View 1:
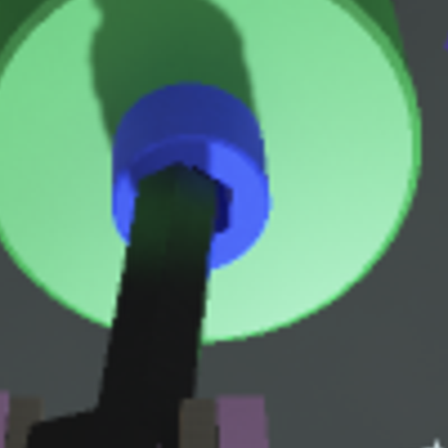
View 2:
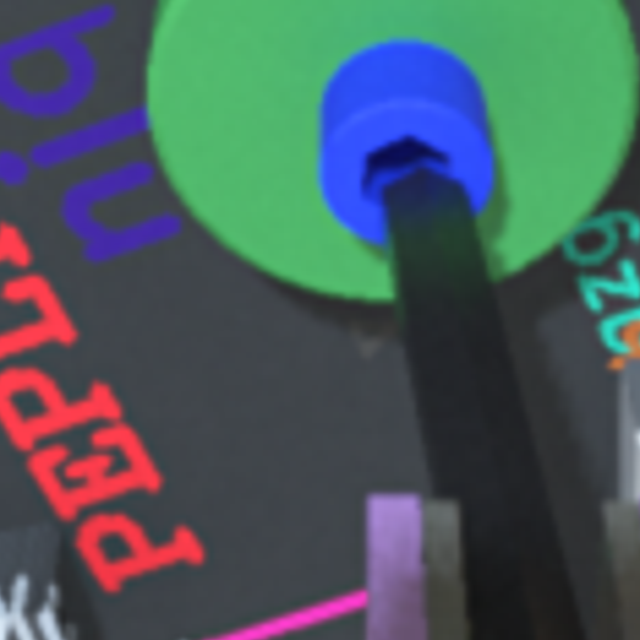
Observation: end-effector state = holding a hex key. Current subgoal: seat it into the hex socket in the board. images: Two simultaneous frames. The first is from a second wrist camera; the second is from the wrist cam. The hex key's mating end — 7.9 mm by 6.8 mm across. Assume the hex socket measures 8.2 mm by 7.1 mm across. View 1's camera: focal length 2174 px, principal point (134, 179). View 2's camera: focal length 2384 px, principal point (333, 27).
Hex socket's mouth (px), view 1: (190, 206)
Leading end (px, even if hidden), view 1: (177, 198)
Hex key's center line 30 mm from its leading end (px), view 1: (149, 392)
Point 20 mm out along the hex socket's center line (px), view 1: (196, 329)
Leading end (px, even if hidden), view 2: (422, 203)
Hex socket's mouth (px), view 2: (406, 177)
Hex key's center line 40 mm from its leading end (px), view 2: (495, 524)
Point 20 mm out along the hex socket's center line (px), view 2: (414, 318)
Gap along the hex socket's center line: 1.4 mm
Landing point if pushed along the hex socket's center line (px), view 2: (421, 194)
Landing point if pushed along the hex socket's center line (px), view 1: (177, 190)
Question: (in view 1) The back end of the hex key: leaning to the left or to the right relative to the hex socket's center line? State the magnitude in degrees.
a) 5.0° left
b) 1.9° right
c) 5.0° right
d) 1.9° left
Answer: a
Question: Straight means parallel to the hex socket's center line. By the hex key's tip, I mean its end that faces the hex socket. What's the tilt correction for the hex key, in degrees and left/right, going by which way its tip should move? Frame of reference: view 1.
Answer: 5.0° left
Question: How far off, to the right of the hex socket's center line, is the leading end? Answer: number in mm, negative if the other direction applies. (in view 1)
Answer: -1.1
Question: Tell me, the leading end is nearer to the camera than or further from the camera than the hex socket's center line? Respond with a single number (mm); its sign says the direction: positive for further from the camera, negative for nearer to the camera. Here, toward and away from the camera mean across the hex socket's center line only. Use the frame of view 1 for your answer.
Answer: -1.7
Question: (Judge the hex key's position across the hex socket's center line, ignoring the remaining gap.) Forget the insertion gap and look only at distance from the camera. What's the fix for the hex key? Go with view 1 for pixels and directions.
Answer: Move it away from the camera.
